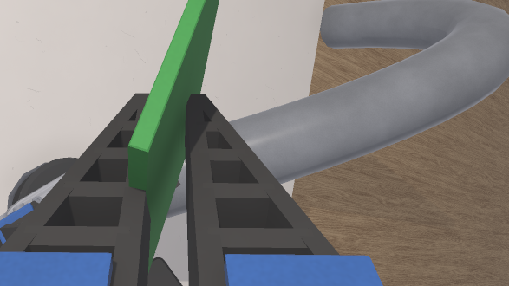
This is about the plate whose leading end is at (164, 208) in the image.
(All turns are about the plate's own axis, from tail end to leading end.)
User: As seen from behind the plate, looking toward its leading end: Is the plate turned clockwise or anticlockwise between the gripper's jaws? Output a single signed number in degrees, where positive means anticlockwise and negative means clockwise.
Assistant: -17

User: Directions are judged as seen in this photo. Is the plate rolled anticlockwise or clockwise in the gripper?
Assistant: clockwise
